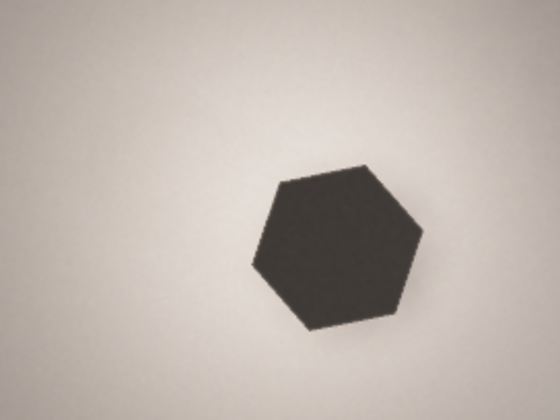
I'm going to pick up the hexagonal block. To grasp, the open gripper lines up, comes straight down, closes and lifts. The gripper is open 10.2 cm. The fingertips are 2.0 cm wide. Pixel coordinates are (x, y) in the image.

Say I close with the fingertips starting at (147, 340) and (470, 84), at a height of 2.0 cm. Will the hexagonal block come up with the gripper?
Yes
